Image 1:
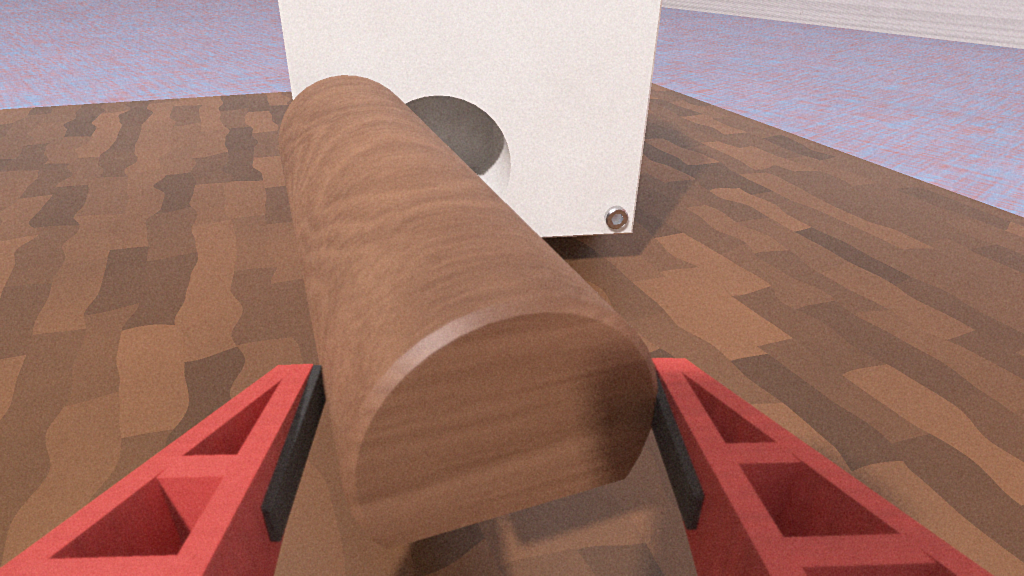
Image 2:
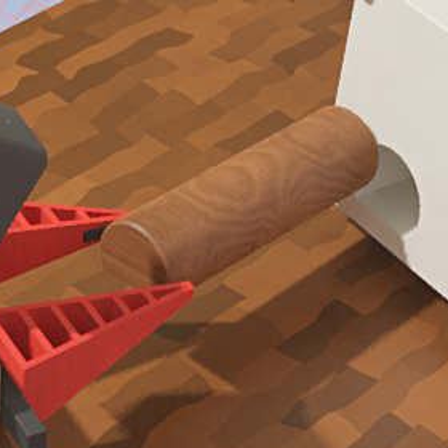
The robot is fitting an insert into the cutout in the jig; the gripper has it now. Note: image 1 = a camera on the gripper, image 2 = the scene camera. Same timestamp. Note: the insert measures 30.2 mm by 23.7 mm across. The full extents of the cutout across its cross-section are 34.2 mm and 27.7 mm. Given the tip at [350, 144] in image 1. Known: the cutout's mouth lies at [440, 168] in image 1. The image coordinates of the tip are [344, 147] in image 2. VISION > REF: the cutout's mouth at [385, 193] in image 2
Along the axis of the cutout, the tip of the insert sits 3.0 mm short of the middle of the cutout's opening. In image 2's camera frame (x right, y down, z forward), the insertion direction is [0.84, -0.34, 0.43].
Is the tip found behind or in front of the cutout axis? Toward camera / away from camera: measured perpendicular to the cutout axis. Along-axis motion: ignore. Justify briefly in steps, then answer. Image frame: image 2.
Image 2: tip at [344, 147], cutout at [385, 193]
Image 1: tip at [350, 144], cutout at [440, 168]
Let g be the gap along the axis, d the offset away from image 2's camera, and s the offset downward in image 2
s ≈ -19.3 mm
In image 2 it looks 7.6 mm out along the axis: 0.8 g + 0.6 d + 0.01 s = 7.6
In image 1 it looks -18.7 mm across the axis (right is positive): -0.81 d + 0.59 s = -18.7
Solving: g = 3.0 mm, d = 9.0 mm
Answer: behind
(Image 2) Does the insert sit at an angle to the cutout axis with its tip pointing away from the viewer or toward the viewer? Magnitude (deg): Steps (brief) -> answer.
If it were straight, the insert would be seen about 54° from end-on
It's seen about 45° from end-on
Its rear end leans 54 - 45 = 9° toward the viewer, so its tip points away from the viewer
Answer: away, 9 degrees
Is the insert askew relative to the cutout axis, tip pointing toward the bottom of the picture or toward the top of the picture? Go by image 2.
up
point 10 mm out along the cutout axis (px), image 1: [443, 183]
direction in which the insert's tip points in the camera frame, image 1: [-0.35, -0.46, 0.82]
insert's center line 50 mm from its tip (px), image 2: [247, 202]
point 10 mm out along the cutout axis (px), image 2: [362, 201]
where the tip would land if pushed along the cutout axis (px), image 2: [351, 144]
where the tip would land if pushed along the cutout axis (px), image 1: [350, 140]
